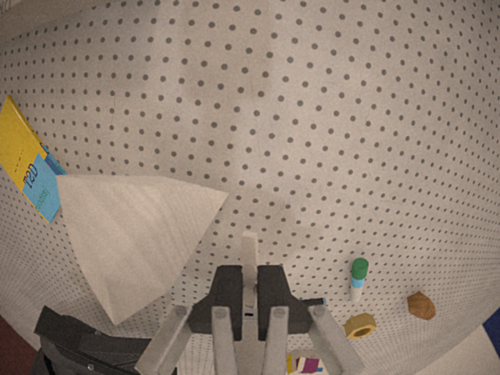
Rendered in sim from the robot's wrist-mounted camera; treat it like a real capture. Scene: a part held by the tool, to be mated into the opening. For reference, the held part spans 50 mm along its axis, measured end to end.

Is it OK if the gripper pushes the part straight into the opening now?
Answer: Not yet. Roll the part 17 deg anticlockwise, as seen from its back end. Shift the part 0.15 cm further from the camera. Then slide it straight in.

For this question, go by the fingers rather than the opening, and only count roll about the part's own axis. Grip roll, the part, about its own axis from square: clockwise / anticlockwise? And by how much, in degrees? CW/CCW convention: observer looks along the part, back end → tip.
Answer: Hard to tell from this view: probably between 30 deg clockwise and 6 deg anticlockwise. A closer look or another angle would help.
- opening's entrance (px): (249, 314)
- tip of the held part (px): (249, 306)
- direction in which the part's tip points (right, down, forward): [0.00, 0.88, 0.48]
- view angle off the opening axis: 30 deg
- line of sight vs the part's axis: 32 deg
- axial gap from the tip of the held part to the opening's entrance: 1.09 cm
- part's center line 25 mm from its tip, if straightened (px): (251, 277)
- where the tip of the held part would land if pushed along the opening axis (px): (249, 316)
